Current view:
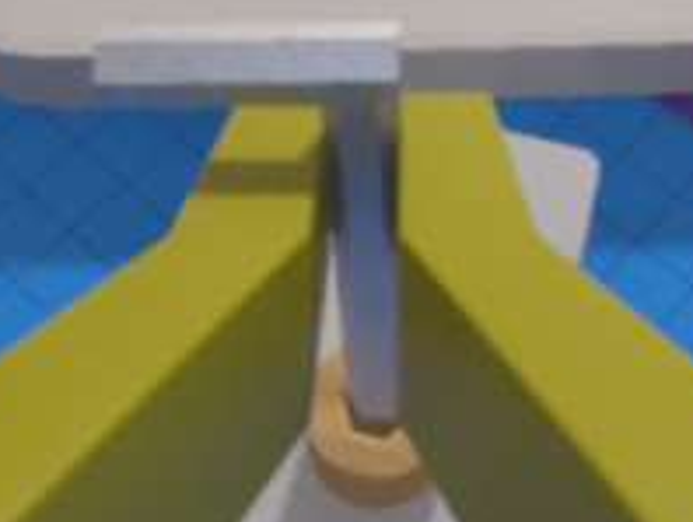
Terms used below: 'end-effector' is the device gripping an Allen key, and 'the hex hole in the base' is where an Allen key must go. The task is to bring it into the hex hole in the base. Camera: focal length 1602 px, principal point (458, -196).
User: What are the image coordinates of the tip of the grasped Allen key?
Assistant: (378, 393)
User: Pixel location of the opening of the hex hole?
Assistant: (377, 404)
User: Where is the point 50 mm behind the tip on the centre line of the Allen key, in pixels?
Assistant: (358, 89)
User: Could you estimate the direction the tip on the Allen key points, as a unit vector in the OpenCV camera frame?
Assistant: [-0.01, 0.71, 0.70]
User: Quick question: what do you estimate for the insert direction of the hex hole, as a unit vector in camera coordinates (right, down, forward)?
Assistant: [-0.02, 0.71, 0.71]
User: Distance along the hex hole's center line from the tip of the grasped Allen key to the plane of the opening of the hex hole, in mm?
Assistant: 4 mm
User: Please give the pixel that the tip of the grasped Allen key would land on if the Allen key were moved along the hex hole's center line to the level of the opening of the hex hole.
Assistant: (378, 411)
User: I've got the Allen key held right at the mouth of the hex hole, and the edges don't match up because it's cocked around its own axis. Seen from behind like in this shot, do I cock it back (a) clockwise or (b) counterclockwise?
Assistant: a
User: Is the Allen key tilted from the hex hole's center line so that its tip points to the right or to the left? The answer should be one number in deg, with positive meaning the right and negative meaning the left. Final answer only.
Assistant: 1
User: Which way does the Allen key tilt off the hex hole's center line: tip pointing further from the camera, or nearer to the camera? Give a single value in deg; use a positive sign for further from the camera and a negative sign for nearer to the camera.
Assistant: 0
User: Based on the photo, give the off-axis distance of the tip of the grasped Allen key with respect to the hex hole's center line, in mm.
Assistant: 1 mm
